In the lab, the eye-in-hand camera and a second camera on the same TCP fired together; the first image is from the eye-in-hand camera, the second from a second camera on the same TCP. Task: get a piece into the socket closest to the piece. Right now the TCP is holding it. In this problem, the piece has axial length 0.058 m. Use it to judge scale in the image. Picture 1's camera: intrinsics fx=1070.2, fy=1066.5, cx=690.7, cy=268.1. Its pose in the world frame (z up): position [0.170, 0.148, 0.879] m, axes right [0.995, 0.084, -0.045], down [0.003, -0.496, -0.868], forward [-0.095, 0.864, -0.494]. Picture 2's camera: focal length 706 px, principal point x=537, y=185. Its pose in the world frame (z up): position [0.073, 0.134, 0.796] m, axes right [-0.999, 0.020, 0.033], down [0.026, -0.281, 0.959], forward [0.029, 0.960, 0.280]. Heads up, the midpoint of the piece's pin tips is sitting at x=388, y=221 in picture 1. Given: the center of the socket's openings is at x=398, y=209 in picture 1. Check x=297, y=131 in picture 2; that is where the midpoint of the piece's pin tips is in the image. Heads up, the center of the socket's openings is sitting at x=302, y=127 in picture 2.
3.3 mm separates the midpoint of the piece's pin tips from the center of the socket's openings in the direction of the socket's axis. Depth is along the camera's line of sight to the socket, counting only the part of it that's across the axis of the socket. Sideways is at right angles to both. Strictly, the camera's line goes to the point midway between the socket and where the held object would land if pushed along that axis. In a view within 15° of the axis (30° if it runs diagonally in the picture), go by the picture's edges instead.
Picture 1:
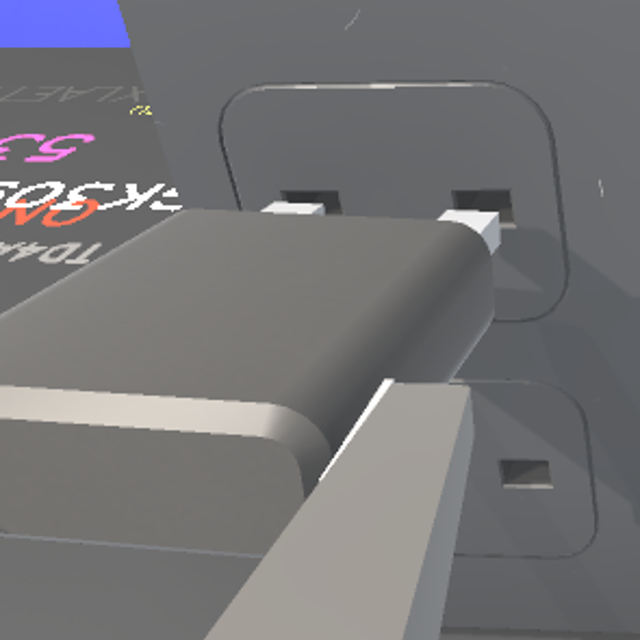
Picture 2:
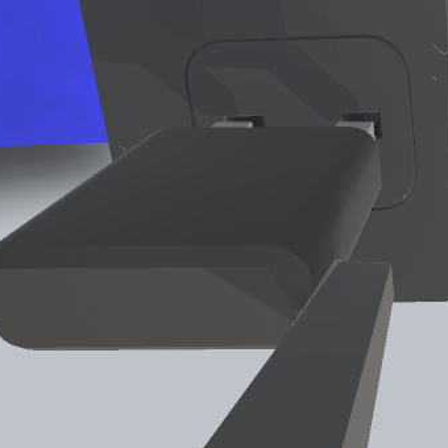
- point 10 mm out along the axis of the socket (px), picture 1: x=371, y=247
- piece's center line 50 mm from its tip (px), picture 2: x=174, y=272
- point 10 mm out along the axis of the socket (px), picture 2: x=283, y=138
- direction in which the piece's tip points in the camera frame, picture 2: [-0.02, -0.41, 0.91]
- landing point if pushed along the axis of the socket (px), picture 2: x=303, y=127
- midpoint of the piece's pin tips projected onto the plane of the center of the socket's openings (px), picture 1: x=397, y=209
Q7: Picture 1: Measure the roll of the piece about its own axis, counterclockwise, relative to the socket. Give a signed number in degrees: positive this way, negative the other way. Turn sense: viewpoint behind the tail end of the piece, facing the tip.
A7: -2
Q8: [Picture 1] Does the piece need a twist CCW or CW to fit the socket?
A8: It needs a 2° twist CCW.
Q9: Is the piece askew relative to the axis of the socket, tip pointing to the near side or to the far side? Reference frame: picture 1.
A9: far side
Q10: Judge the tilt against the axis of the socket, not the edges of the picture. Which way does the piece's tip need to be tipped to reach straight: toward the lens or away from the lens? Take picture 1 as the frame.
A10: Toward the lens, by 5°.
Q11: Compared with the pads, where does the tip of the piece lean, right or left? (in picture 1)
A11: right
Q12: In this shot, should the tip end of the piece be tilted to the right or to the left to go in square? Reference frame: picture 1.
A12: It should be tilted to the left.
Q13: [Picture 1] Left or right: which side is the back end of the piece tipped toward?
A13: Left
